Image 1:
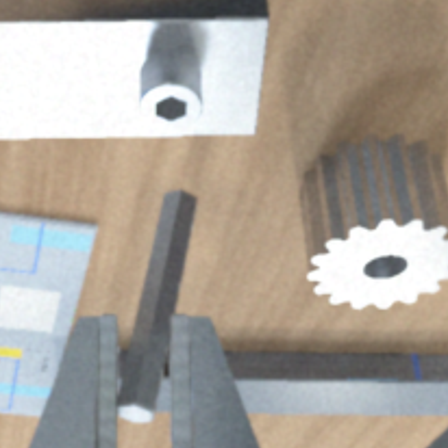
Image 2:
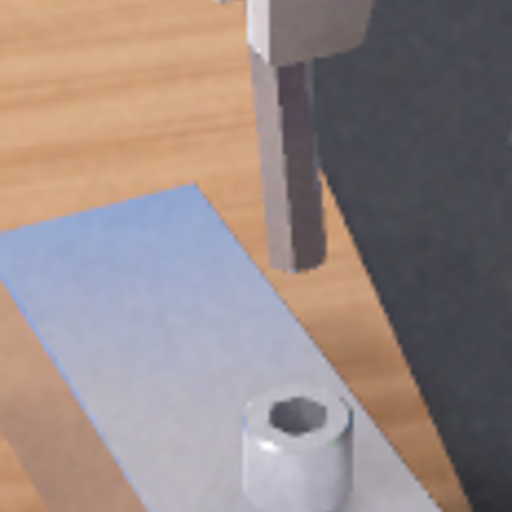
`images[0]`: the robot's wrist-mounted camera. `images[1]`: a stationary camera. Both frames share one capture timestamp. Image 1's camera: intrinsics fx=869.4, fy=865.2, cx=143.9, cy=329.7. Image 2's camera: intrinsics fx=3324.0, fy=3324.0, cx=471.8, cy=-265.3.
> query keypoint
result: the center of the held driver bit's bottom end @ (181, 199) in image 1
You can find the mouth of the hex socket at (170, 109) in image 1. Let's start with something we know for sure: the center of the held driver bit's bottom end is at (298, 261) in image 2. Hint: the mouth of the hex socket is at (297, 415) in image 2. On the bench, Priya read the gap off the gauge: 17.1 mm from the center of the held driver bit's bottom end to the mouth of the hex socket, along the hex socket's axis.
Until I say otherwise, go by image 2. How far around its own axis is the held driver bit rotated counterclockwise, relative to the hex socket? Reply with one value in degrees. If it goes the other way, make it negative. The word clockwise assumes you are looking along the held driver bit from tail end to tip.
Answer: -1
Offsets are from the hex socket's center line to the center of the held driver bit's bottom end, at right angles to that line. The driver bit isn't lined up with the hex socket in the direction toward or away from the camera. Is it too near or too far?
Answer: Too near
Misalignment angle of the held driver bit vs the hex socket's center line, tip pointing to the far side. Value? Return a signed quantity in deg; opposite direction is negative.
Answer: -10
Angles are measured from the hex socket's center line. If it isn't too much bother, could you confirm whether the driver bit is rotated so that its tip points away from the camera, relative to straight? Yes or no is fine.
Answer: No
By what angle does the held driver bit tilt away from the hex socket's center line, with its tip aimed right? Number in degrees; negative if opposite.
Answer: 5
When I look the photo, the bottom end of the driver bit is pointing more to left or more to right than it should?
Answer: right
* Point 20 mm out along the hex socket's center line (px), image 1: (173, 214)
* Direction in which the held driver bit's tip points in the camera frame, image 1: [0.19, -0.84, 0.50]
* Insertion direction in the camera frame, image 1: [0.00, -0.85, 0.52]
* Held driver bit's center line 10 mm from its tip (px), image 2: (288, 153)
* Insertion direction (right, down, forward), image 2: [-0.02, 0.90, 0.44]
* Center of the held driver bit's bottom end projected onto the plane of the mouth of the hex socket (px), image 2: (299, 424)
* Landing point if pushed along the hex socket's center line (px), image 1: (178, 110)
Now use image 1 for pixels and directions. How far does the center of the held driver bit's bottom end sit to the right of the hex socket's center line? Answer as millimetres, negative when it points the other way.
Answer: 1
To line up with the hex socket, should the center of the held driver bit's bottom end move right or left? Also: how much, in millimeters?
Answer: 1 mm left
